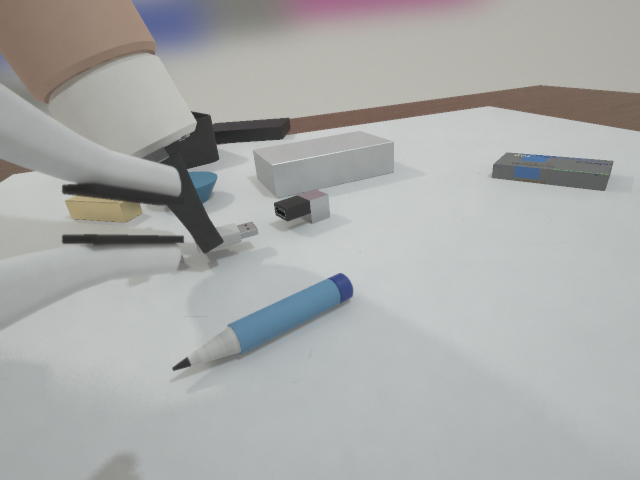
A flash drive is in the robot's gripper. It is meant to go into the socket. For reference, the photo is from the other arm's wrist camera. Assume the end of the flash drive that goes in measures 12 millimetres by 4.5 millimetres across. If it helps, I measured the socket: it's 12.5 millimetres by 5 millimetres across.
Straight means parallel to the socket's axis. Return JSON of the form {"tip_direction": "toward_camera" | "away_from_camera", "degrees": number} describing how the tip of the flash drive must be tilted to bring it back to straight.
{"tip_direction": "away_from_camera", "degrees": 9.7}
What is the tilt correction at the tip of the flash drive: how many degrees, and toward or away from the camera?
9.7° away from the camera
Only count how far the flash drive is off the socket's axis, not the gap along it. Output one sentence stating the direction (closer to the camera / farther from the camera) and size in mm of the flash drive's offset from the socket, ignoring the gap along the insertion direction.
The flash drive is 10 mm closer to the camera.
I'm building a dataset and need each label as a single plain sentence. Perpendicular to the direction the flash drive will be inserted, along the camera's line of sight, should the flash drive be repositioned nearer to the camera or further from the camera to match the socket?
It should be repositioned further from the camera.
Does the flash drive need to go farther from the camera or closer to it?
Farther from the camera, by 10 mm.
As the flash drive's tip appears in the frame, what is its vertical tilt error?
Tip tilted down
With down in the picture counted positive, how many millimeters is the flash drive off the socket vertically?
5 mm
